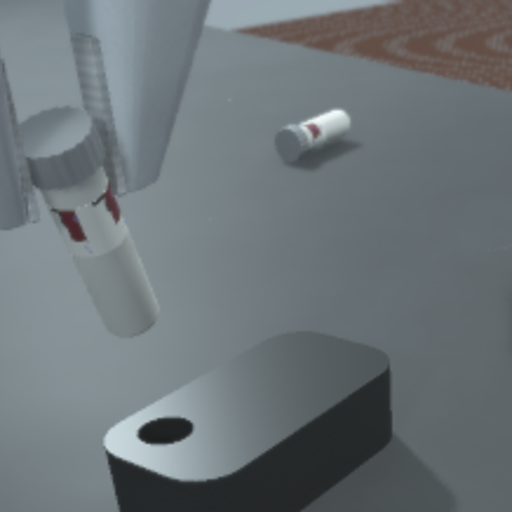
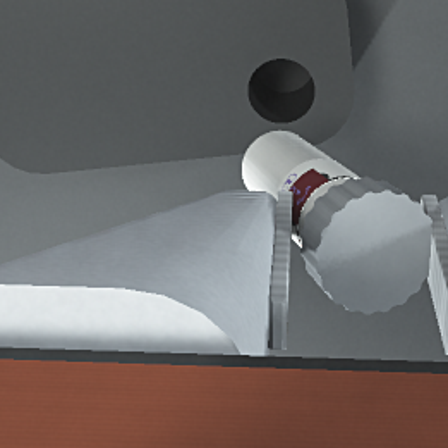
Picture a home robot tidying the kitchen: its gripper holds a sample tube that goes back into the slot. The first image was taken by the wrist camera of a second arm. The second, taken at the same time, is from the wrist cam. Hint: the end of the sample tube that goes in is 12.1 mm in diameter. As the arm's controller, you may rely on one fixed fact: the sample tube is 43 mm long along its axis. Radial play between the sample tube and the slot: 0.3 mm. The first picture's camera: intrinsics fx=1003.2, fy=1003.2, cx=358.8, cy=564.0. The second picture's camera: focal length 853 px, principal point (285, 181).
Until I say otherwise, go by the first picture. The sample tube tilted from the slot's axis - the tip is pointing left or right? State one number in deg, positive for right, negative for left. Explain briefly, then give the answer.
Tip at (132, 318)
30 mm back along its center line: (79, 197)
If it were straight, that would be at (104, 171)
The difference has a component of 28.7 px left
At about 5.39 px/mm, that's 28.7 / 5.39 = 5.3 mm
Its rear end leans asin(5.3 / 30) = 10° that way, so its tip points right
So: +10

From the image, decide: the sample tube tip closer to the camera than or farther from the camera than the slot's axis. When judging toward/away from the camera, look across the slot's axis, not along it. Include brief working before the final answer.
The first picture: tip at (132, 318), slot at (165, 430)
The second picture: tip at (276, 165), slot at (281, 91)
Let g be the gap along the axis, d the offset away from the first picture's camera, and s the offset to the right in the first picture
s ≈ -2.4 mm
In the first picture it looks 24.0 mm out along the axis: 0.88 g + 0.47 d = 24.0
In the second picture it looks 12.1 mm out along the axis: 0.31 g + 0.85 d - 0.43 s = 12.1
Solving: g = 25.2 mm, d = 3.8 mm
So: Farther

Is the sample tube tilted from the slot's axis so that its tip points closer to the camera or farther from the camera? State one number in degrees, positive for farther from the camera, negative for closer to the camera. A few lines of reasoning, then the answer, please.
If it were straight, the sample tube would be seen about 68° from end-on
It's seen about 52° from end-on
Its rear end leans 68 - 52 = 16° closer to the camera, so its tip points farther from the camera
So: +16

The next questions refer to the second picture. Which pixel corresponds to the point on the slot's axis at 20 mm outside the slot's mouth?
(277, 128)

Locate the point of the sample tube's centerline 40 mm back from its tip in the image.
(366, 243)

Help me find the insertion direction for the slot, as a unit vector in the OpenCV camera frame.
[0.03, -0.41, 0.91]

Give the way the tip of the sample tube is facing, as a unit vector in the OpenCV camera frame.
[-0.28, -0.25, 0.93]

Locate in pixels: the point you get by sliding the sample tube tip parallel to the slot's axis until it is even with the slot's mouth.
(281, 114)

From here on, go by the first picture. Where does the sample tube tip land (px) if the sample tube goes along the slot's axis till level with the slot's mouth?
(153, 424)

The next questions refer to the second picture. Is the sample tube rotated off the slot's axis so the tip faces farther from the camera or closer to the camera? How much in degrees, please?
Farther, 11°

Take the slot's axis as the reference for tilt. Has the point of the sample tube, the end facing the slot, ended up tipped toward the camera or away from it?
Away from it
